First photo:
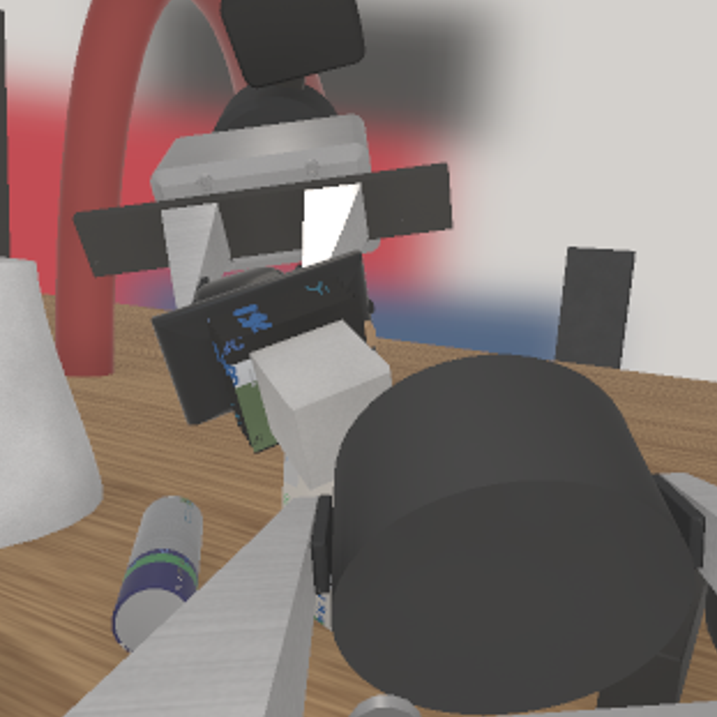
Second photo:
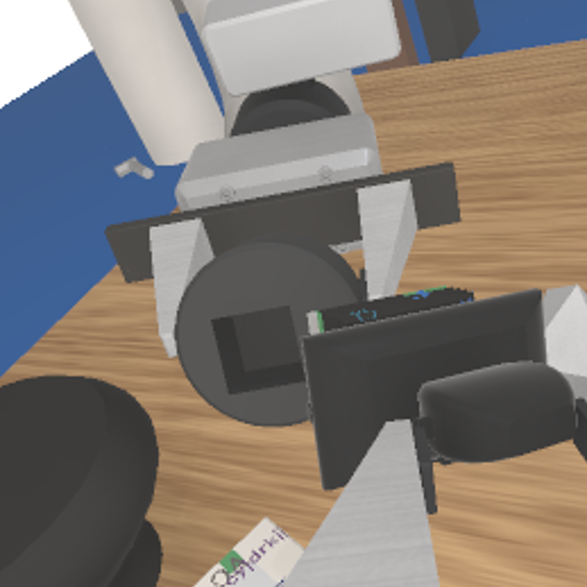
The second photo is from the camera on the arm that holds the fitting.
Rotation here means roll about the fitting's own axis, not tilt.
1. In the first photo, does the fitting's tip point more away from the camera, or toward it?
toward
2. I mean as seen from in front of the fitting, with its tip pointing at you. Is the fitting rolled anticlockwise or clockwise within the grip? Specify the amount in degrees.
0 degrees
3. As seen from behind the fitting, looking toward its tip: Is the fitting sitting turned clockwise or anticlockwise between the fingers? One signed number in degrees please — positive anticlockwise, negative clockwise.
0
